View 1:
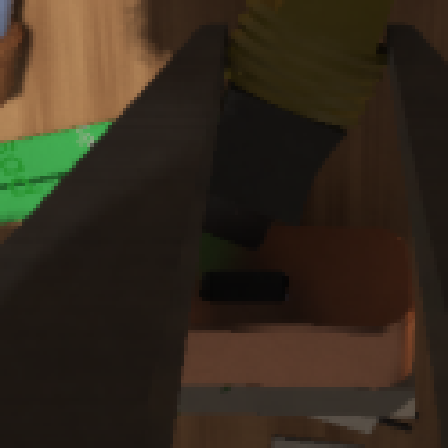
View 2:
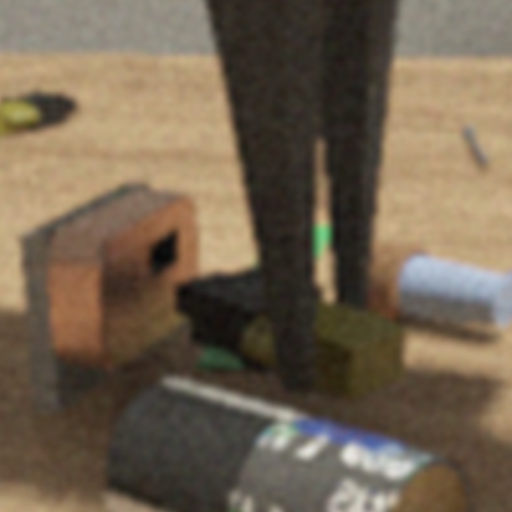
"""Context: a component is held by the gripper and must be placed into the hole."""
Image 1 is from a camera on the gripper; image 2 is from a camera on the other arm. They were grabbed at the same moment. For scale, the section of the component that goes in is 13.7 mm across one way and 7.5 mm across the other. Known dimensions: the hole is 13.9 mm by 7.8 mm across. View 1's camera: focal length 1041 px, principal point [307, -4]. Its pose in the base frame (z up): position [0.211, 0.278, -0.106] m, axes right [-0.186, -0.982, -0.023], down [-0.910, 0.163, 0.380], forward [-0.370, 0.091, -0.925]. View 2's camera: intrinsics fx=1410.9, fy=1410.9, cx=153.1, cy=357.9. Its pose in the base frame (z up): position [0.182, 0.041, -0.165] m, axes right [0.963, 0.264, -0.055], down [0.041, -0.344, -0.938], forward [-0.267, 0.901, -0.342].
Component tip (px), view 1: [223, 227]
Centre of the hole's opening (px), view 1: [244, 286]
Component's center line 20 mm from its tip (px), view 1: [270, 130]
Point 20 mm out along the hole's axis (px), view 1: [241, 182]
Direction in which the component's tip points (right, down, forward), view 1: [-0.41, 0.87, 0.29]
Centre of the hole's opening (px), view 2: [164, 253]
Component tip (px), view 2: [197, 291]
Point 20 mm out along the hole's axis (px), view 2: [254, 260]
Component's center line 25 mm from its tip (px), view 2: [282, 325]
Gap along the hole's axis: 5 mm
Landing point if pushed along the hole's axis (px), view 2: [175, 289]
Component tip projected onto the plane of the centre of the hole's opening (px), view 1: [224, 252]

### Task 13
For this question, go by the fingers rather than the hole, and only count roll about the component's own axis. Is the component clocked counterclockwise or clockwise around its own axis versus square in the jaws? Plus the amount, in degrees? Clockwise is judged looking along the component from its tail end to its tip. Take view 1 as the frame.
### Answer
1 deg counterclockwise

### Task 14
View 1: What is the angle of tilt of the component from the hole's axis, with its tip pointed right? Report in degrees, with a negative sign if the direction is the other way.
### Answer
-25

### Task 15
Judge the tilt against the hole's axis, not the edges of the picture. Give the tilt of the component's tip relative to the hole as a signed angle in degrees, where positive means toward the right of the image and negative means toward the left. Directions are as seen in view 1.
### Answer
-25°

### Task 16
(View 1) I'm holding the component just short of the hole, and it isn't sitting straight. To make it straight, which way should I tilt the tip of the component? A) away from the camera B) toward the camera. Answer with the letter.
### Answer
A

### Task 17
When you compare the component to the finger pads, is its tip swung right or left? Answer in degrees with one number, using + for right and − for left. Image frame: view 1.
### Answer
-24

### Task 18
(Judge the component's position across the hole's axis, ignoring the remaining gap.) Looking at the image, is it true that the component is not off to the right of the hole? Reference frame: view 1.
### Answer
Yes

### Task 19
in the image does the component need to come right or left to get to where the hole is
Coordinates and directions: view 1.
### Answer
right

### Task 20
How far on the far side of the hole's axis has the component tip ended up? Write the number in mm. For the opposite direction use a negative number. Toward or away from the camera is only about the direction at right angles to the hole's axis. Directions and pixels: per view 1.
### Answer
9

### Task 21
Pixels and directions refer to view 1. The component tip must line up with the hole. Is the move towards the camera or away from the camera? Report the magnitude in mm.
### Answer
9 mm towards

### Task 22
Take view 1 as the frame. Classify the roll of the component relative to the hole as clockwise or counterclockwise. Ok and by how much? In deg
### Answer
1 deg counterclockwise

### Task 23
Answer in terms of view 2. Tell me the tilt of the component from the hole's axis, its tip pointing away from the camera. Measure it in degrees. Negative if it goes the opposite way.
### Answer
22
